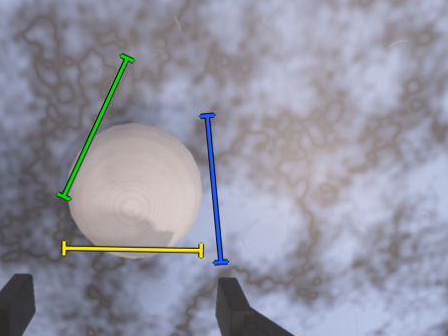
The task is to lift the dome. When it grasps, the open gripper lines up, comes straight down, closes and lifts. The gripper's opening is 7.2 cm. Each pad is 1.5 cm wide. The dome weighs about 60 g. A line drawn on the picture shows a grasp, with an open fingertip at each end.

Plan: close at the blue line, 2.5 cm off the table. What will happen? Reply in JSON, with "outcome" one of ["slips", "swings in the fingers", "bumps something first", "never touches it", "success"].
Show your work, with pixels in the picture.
Open fingertips: (207, 115) and (220, 262)
Way in: clear.
Between the pads: nothing. They close 0.6 cm to the side of it.
Answer: {"outcome": "never touches it"}
